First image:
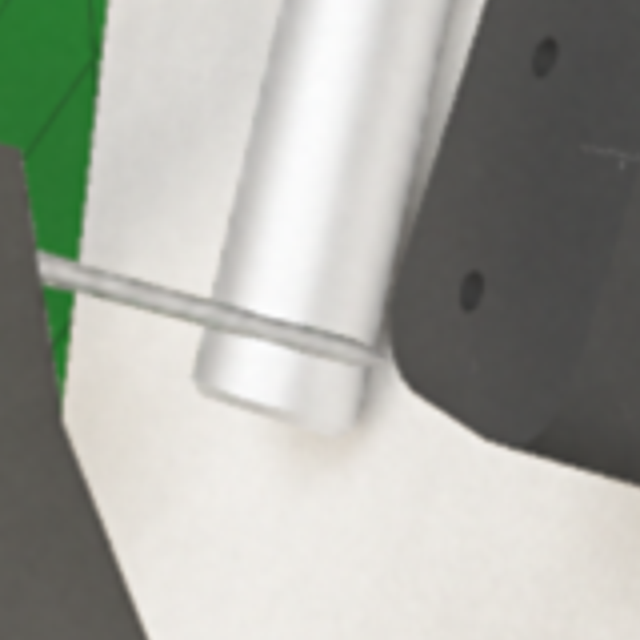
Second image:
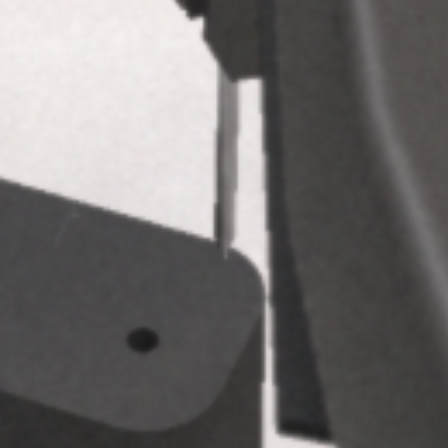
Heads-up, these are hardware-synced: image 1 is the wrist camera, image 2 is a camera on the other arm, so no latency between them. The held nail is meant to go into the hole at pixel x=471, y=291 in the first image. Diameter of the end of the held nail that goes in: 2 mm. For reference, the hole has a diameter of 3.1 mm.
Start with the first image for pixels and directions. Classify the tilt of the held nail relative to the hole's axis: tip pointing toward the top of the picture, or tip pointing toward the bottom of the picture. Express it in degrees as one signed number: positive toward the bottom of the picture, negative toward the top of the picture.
-1
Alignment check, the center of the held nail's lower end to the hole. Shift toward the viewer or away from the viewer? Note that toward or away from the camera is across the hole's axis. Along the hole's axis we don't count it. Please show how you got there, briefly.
The first image: tip at (390, 362), hole at (471, 291)
The second image: tip at (224, 257), hole at (142, 340)
Let g be the gap along the axis, d the offset away from the first image's camera, and s the offset downward in the first image
s ≈ 6.6 mm
In the first image it looks 4.0 mm out along the axis: 0.85 g + 0.52 d - 0.01 s = 4.0
In the second image it looks 7.5 mm out along the axis: 0.67 g - 0.71 d - 0.21 s = 7.5
Solving: g = 7.9 mm, d = -5.1 mm
=> Away
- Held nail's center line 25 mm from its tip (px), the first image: (61, 273)
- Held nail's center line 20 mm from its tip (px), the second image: (228, 105)
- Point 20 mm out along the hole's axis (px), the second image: (139, 187)
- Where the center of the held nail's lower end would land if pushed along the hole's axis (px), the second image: (223, 315)
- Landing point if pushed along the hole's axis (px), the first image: (487, 391)
